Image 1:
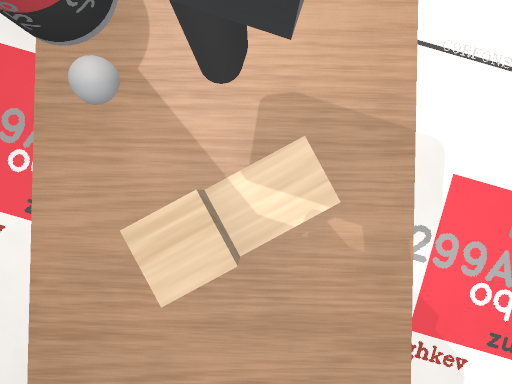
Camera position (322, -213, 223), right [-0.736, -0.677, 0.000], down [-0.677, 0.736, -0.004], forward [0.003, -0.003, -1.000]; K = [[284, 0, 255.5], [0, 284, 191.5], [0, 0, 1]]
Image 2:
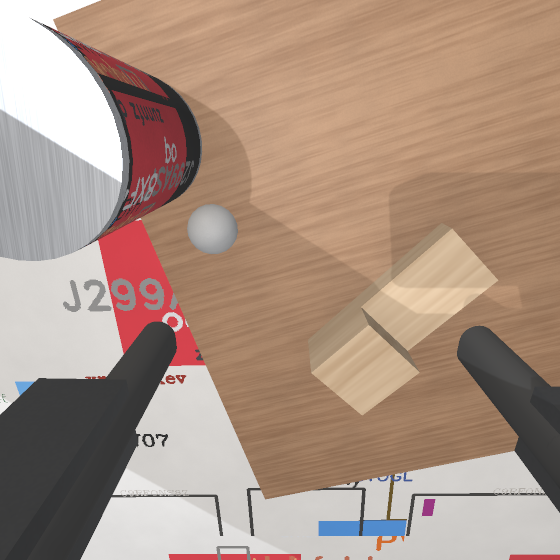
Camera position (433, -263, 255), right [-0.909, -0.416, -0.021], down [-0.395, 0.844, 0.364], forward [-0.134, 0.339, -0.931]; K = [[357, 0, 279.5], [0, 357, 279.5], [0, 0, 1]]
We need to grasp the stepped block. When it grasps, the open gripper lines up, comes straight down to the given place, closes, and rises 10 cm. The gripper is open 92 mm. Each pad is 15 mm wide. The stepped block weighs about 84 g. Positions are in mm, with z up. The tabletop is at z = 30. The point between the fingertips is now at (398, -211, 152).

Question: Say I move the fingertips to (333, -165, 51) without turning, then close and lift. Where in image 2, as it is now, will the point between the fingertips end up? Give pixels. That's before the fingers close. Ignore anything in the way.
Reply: (360, 352)

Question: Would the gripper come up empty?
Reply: No.

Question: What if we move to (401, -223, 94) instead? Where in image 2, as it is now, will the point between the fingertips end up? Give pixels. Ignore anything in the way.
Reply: (311, 255)

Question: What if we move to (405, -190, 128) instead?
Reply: (273, 346)
